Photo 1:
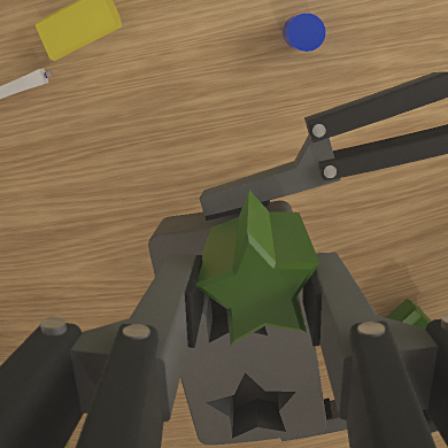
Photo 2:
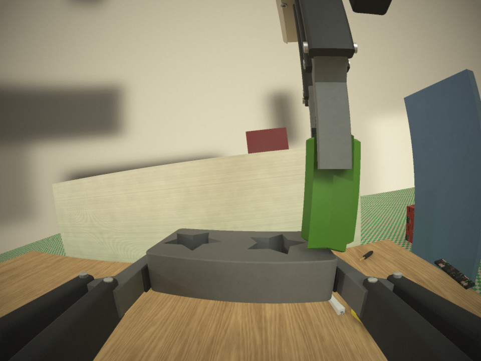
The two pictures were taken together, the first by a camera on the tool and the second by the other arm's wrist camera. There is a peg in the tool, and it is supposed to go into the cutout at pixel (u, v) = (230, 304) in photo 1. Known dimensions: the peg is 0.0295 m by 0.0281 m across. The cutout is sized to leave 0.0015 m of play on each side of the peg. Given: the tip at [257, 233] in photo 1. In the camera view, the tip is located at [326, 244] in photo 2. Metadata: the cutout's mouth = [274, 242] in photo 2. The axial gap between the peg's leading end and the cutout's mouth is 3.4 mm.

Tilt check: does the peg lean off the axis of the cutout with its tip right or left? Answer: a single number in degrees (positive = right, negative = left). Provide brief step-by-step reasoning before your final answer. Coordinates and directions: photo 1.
Tip at [257, 233]
50 mm back along its center line: [259, 287]
If it were straight, that would be at [260, 295]
The difference has a component of 1.2 px left
At about 4.25 px/mm, that's 1.2 / 4.25 = 0.3 mm
Its tail end leans asin(0.3 / 50) = 0° that way
Answer: 0
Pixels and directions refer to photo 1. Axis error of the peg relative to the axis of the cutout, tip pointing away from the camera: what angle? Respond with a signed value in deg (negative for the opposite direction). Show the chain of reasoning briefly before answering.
If it were straight, the peg would be seen about 18° from end-on
It's seen about 15° from end-on
Its tail end leans 18 - 15 = 3° toward the camera, so its tip points away from the camera
Answer: 3
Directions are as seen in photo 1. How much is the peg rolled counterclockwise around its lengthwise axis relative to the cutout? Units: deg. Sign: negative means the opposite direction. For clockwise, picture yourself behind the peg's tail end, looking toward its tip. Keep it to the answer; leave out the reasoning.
1
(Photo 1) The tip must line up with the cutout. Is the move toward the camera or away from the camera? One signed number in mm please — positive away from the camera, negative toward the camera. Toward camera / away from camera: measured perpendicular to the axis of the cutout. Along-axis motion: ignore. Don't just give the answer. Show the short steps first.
Photo 1: tip at [257, 233], cutout at [230, 304]
Photo 2: tip at [326, 244], cutout at [274, 242]
Let g be the gap along the axis, d the offset away from photo 1's camera, and s the offset to the right in photo 1
s ≈ 8.1 mm
In photo 1 it looks -24.8 mm out along the axis: 0.44 g + 0.9 d - 0.05 s = -24.8
In photo 2 it looks -0.8 mm out along the axis: 0.95 g + 0.05 d - 0.32 s = -0.8
Solving: g = 3.4 mm, d = -28.8 mm
Answer: 28.8
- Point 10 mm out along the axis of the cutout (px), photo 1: [229, 317]
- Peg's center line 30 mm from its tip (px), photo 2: [332, 186]
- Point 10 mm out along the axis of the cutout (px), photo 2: [275, 226]
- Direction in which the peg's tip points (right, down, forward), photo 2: [-0.03, 1.00, 0.05]
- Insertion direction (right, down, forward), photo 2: [0.00, 1.00, 0.04]
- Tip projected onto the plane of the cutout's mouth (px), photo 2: [326, 250]
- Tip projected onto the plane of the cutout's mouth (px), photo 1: [257, 230]
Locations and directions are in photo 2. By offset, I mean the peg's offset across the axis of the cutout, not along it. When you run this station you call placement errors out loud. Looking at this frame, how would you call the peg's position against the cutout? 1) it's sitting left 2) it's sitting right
2
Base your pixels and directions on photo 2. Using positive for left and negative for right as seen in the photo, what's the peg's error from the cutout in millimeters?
-28.7 mm
